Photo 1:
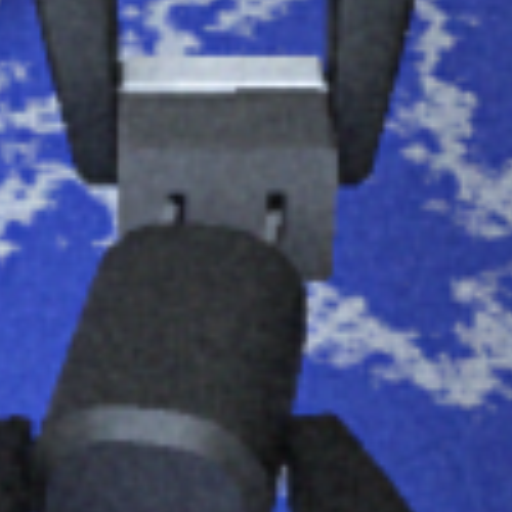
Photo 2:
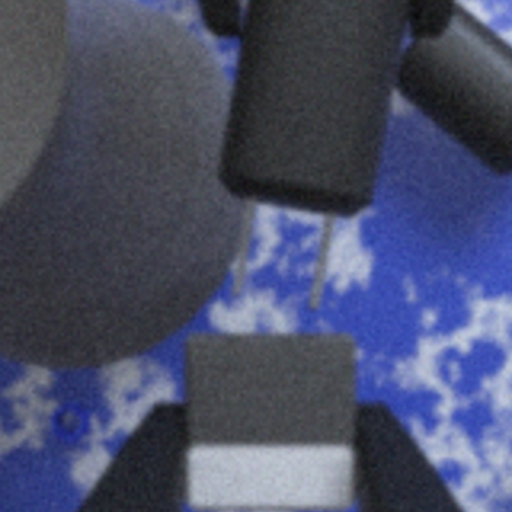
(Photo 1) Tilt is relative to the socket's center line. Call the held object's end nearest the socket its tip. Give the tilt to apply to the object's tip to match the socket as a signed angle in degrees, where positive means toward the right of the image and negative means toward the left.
-10°
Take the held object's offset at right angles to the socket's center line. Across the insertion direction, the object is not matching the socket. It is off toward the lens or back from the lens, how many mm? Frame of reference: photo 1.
Toward the lens, 2.1 mm.
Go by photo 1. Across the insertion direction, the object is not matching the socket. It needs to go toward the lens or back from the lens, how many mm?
Back from the lens, 2.1 mm.
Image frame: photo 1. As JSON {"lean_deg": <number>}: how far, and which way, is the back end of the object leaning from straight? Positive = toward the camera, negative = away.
{"lean_deg": -2}
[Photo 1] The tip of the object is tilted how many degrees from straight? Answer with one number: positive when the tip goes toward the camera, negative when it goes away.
+2°
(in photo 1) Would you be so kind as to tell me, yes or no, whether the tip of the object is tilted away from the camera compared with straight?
No
